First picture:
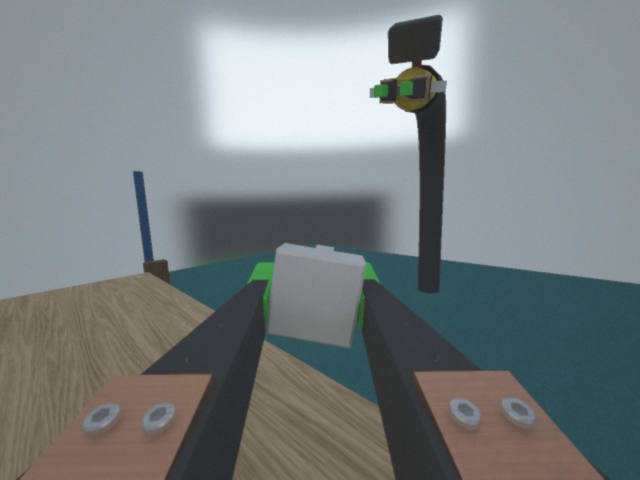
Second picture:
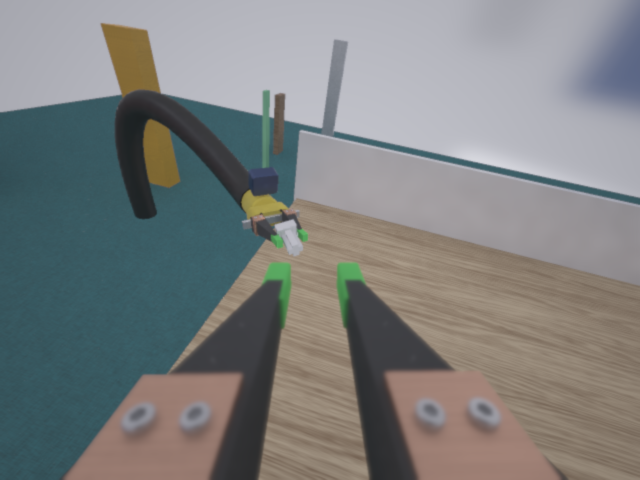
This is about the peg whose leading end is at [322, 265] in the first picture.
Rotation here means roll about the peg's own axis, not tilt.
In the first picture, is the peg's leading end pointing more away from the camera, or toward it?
away

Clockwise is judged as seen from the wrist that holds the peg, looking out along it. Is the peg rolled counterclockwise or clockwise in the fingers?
clockwise

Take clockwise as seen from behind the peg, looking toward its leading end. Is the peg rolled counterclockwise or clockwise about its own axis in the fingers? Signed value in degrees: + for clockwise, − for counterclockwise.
9

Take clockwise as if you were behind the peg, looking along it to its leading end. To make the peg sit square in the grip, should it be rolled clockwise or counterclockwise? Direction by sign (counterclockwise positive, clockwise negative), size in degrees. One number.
9

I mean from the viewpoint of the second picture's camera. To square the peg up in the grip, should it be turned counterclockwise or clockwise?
clockwise
